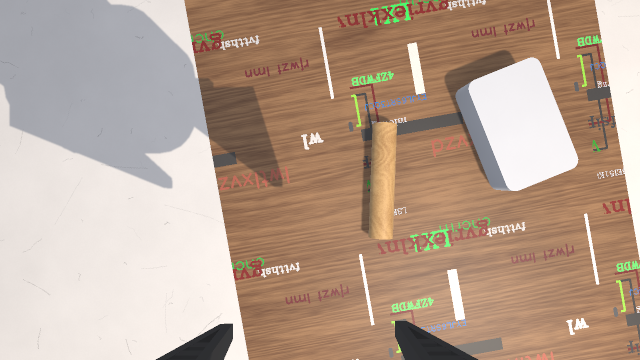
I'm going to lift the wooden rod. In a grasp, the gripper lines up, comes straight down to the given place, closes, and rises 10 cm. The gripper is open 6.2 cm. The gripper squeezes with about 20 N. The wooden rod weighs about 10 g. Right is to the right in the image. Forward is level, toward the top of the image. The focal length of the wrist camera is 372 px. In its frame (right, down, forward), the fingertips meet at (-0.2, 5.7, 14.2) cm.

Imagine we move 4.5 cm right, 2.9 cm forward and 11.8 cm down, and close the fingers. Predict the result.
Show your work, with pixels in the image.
Open fingertips: (335, 220) and (423, 219)
Their height above the table: 0.4 cm
Way in: clear.
The fingers overlap it by 1.2 cm from their tips.
Width at the pads: 1.6 cm
Once gripped, the pads press on it head-on.
Weight: about 10 g
Center of mass: (382, 180), 2.8 cm horizontally from the middle of where it's gripped
The pads can hold that.
Answer: It's held firmly, and lifts cleanly.

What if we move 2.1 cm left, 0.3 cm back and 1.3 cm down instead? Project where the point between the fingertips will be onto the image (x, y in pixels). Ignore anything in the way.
(263, 323)

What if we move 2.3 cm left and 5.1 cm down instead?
(270, 290)
